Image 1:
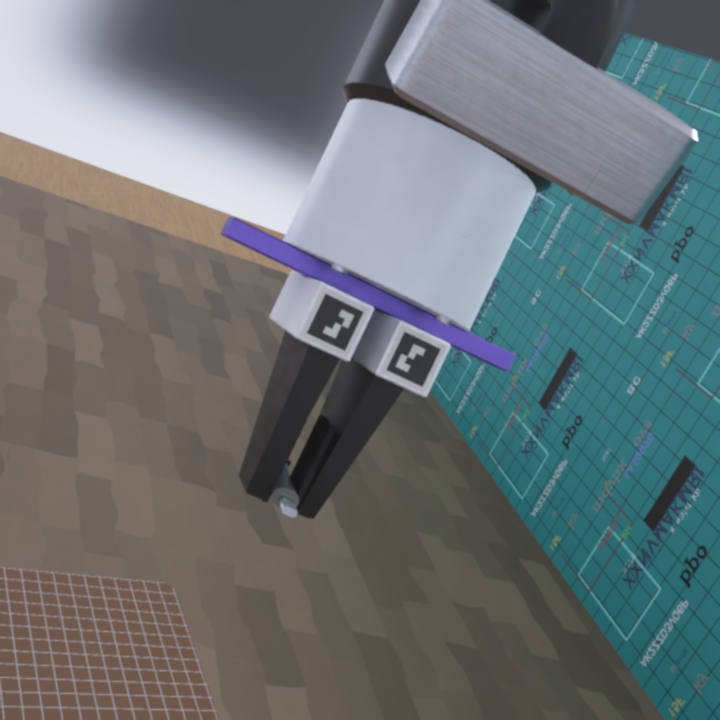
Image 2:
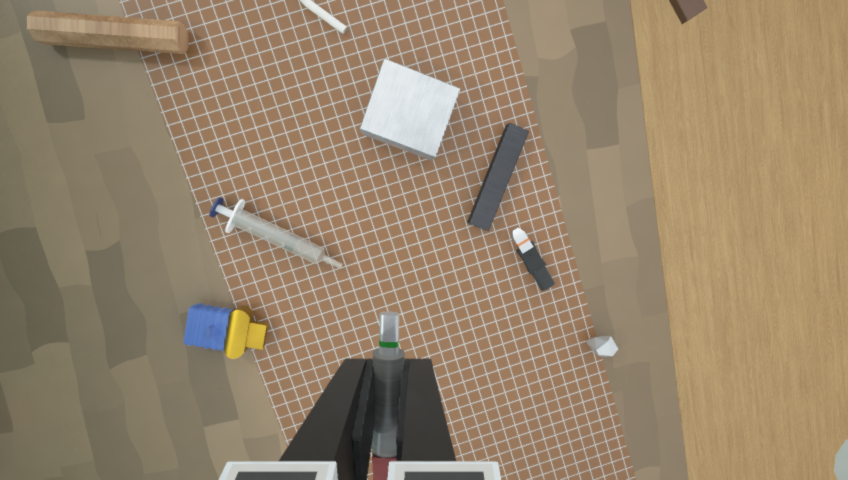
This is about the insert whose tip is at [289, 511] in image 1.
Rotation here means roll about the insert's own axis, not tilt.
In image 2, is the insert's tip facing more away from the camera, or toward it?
Toward

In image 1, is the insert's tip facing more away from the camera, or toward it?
Toward

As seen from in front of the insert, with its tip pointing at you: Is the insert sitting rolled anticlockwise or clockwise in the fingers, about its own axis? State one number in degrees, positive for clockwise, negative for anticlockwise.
1
